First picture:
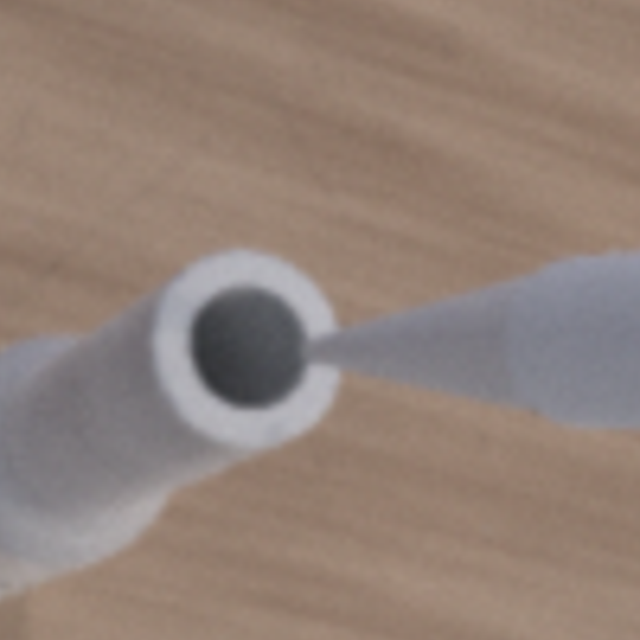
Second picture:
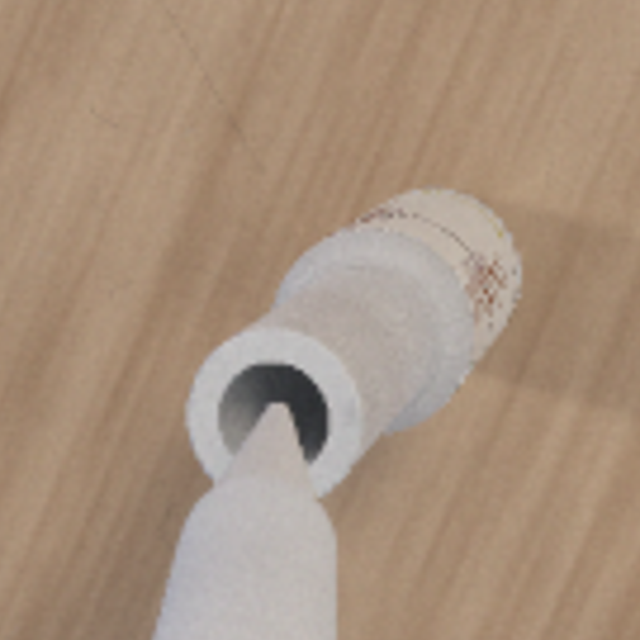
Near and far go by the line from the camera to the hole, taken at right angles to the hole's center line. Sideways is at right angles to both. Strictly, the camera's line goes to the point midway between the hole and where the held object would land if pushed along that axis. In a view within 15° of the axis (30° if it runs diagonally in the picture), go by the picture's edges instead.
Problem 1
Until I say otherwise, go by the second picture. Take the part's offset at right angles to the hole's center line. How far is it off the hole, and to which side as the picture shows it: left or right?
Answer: 2.3 mm to the right

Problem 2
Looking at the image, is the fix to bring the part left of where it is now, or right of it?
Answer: The fix is to bring it left.

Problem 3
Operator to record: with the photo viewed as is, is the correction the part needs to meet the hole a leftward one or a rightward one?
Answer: Leftward

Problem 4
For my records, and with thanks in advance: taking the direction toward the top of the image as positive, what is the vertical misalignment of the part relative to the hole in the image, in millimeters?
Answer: +2.3 mm

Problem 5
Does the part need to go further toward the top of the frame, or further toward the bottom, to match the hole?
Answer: Further toward the bottom

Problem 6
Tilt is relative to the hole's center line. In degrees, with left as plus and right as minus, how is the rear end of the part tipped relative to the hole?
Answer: -10°
